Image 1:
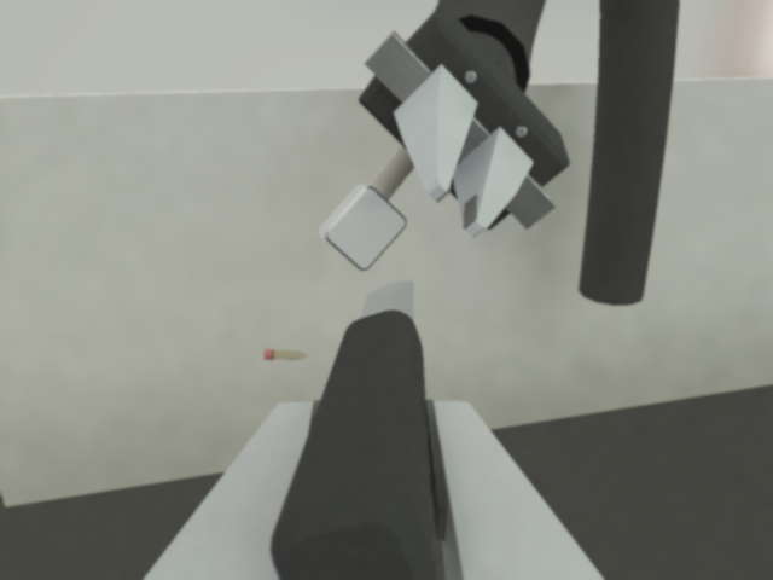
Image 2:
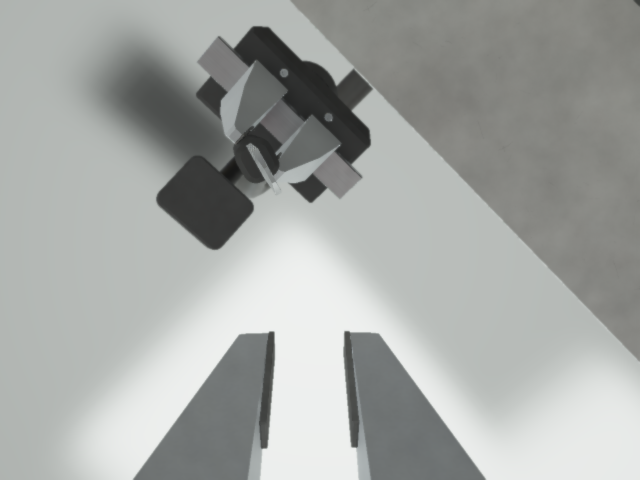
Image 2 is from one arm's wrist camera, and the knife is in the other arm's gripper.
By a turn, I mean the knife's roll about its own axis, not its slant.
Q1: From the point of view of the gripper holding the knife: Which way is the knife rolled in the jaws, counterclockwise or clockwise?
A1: Counterclockwise
